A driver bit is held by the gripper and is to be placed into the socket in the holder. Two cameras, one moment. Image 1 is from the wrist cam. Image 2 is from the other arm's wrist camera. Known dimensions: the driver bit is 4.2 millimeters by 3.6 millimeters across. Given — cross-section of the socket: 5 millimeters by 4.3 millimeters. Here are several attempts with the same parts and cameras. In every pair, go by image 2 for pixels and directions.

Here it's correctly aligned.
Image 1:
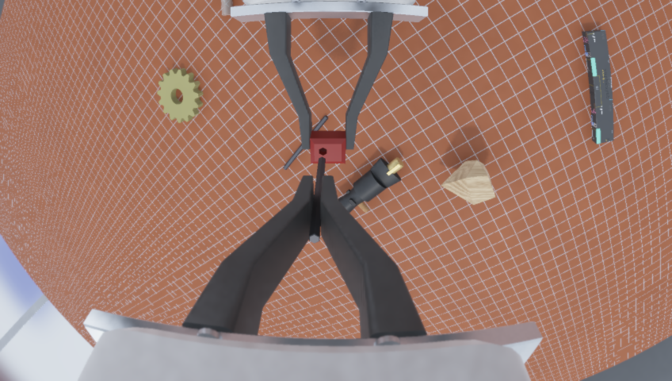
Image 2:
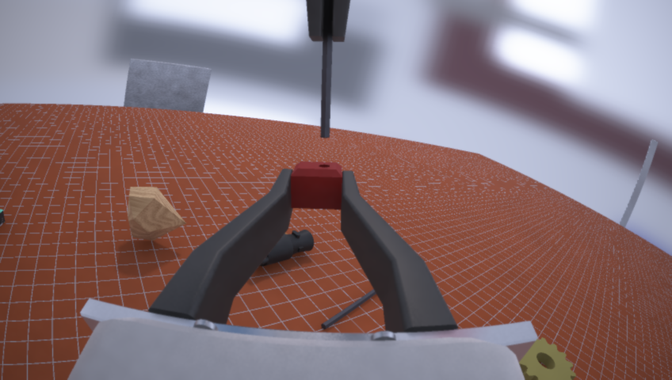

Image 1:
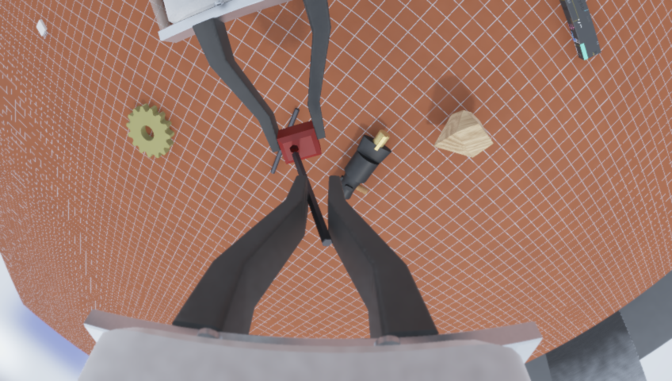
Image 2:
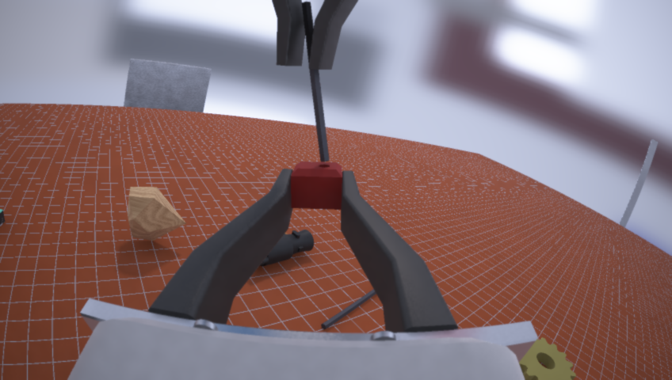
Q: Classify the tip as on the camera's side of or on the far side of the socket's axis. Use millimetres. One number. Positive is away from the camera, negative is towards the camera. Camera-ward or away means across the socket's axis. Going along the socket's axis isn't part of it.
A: 3
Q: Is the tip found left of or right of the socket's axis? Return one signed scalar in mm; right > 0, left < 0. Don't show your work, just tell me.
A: 0
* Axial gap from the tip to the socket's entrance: 1 mm

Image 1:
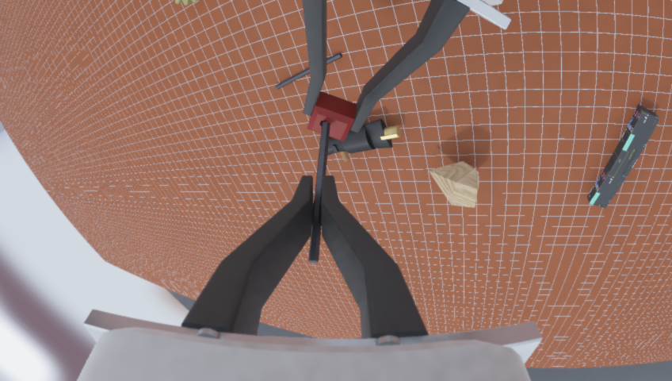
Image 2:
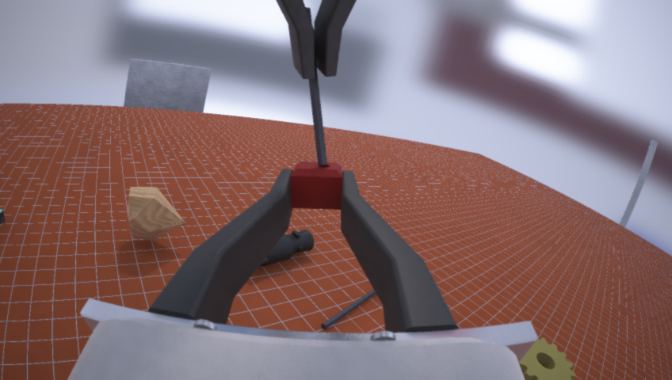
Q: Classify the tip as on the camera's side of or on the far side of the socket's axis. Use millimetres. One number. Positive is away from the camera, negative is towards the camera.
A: -1
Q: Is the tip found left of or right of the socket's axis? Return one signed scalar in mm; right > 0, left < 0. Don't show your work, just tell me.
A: -1
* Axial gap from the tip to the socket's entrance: 1 mm

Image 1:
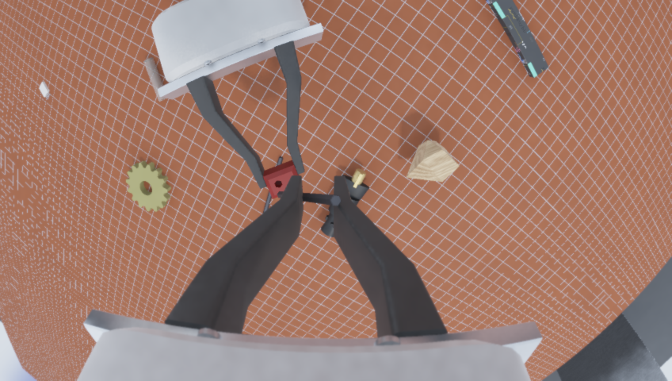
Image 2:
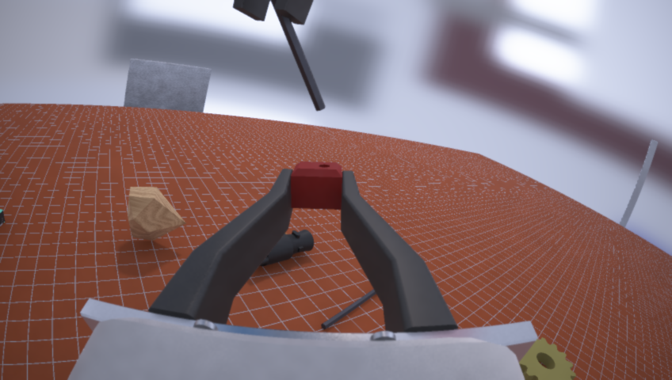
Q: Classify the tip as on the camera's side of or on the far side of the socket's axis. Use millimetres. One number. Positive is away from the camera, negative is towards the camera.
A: -1
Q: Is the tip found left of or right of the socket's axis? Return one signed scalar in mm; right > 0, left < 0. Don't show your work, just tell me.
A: -2
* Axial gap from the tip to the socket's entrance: 23 mm

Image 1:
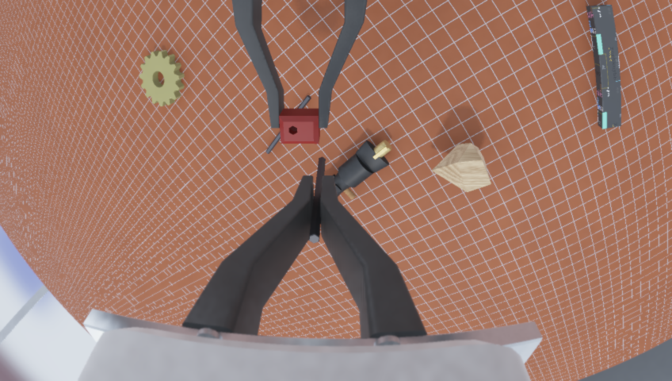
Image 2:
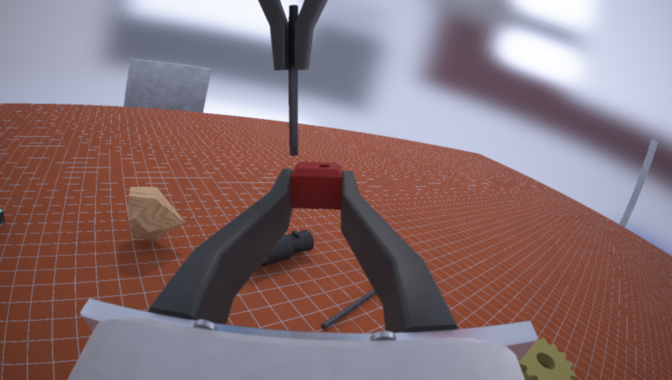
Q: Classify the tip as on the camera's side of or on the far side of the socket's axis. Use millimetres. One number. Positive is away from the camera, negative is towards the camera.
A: 18
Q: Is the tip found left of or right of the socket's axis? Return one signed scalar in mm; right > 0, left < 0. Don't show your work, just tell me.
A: -13
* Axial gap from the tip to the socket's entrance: 0 mm

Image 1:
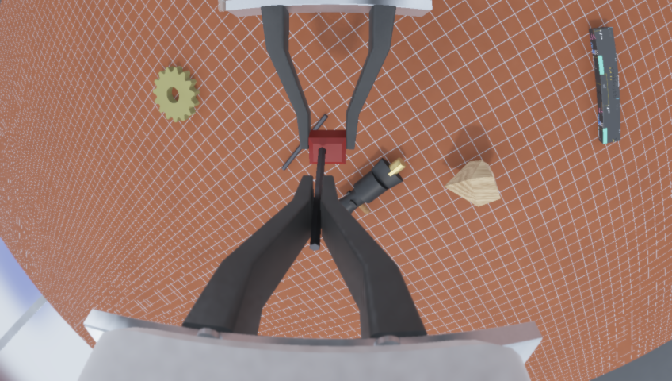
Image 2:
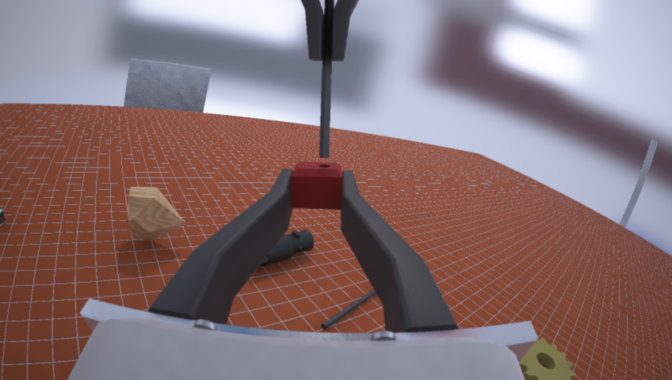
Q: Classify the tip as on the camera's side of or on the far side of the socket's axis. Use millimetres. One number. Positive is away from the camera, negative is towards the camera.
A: -2
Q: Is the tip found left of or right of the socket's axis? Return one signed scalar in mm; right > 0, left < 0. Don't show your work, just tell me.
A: 0
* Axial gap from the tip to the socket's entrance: 4 mm
